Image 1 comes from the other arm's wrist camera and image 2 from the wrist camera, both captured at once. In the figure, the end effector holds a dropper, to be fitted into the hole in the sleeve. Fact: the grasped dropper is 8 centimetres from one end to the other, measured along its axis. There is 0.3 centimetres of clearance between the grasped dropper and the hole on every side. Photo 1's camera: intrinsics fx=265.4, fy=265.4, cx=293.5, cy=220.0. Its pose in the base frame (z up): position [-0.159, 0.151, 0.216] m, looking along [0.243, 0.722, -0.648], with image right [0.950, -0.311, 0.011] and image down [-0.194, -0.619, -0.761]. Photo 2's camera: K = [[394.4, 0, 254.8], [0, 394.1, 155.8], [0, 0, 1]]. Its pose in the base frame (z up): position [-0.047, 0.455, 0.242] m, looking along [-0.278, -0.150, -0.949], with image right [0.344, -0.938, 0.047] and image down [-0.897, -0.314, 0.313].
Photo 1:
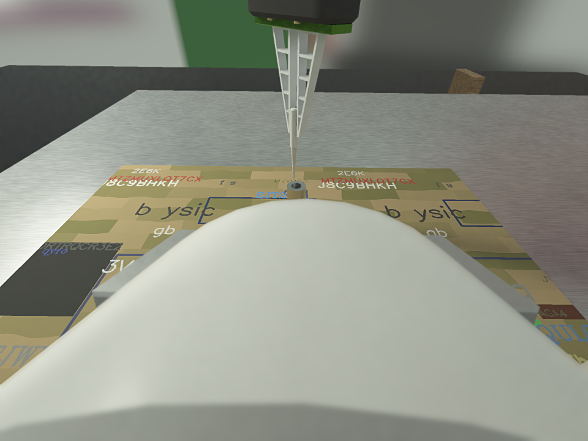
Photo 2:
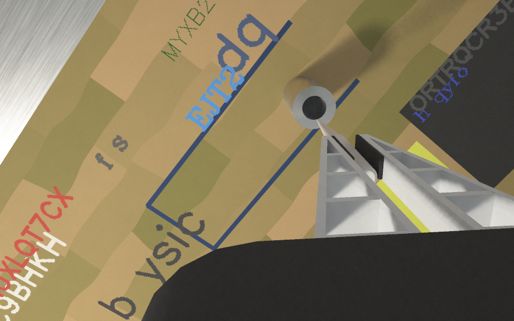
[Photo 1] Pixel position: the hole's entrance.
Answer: (296, 185)
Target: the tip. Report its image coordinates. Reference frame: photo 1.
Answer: (293, 179)
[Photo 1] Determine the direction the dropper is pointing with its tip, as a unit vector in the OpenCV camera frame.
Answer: [0.00, 0.77, 0.64]
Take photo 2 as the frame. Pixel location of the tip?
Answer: (318, 120)
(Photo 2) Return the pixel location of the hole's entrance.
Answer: (314, 107)
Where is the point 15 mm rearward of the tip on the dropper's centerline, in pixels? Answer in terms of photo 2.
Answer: (324, 127)
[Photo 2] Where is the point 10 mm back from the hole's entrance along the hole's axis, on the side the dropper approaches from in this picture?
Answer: (318, 111)
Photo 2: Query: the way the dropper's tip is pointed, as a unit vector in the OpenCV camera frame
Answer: [-0.03, -0.31, 0.95]
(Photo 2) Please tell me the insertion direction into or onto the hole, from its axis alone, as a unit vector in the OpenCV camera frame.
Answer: [-0.05, -0.31, 0.95]
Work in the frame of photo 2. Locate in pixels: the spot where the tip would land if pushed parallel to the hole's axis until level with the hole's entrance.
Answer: (314, 116)
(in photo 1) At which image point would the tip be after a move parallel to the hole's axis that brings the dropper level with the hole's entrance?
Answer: (293, 187)
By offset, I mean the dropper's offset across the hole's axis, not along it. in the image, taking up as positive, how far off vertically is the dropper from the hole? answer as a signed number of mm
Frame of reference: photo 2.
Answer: -4.3 mm
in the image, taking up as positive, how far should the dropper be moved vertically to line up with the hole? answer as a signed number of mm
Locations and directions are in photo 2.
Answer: +4.3 mm
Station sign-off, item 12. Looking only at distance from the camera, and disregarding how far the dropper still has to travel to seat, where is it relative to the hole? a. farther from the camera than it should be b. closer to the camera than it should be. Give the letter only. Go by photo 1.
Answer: b
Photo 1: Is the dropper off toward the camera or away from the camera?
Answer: toward the camera
